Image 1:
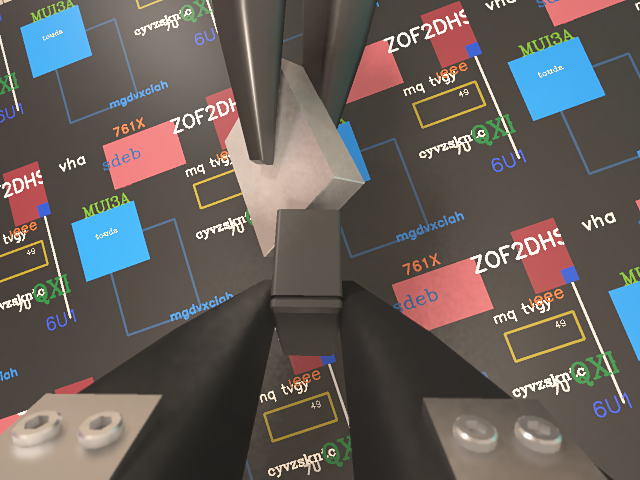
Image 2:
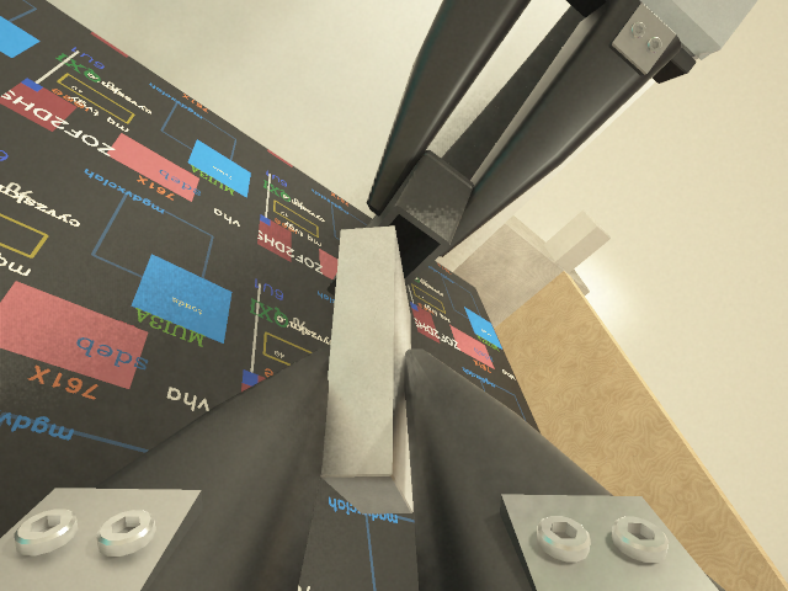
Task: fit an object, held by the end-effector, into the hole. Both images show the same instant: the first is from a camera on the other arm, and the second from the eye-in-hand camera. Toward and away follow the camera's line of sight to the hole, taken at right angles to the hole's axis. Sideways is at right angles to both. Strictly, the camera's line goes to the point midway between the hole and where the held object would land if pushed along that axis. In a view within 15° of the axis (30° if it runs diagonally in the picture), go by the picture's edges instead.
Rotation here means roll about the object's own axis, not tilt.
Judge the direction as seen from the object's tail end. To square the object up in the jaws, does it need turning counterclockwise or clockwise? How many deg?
8° clockwise

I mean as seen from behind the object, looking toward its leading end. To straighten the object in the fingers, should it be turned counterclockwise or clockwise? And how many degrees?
8° clockwise

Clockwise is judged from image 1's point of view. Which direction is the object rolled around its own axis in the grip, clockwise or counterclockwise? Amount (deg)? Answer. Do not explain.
8° clockwise

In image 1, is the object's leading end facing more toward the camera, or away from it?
toward
